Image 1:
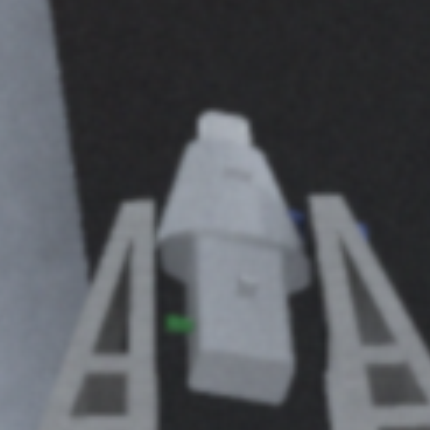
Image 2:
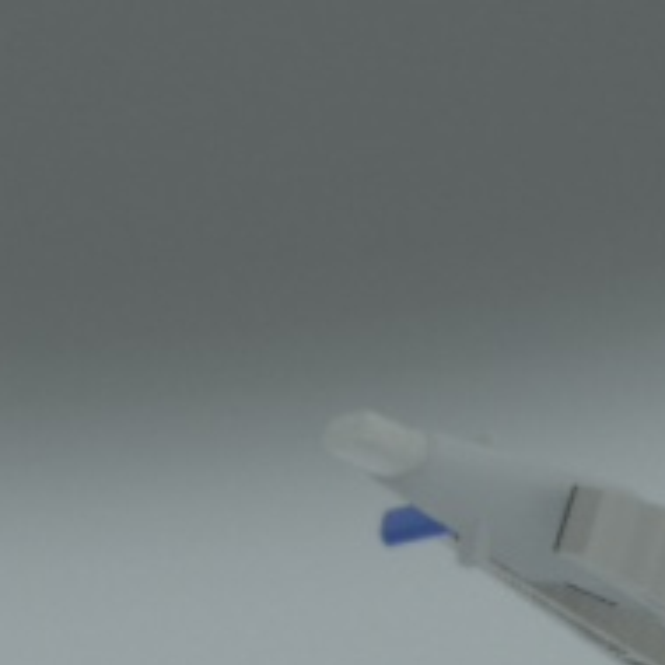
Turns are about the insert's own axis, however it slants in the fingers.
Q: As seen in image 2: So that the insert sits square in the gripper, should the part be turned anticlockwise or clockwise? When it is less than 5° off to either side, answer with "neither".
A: clockwise

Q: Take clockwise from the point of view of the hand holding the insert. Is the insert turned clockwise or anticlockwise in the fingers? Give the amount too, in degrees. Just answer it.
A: 15° clockwise

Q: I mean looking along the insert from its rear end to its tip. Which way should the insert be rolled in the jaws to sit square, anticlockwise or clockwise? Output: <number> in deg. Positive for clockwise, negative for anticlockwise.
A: -15

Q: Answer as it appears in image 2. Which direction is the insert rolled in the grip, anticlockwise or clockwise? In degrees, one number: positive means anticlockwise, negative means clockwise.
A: 15

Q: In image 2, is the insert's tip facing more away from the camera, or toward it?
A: toward
